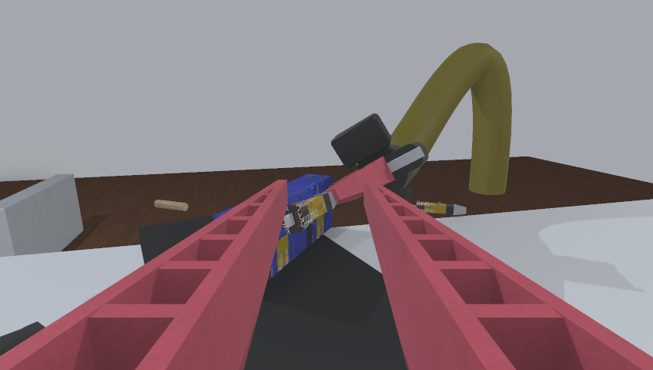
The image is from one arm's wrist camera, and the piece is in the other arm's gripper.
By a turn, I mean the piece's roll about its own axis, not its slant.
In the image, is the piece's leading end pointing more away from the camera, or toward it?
toward
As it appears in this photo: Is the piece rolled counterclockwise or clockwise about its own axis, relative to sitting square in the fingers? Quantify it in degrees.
12.5° clockwise
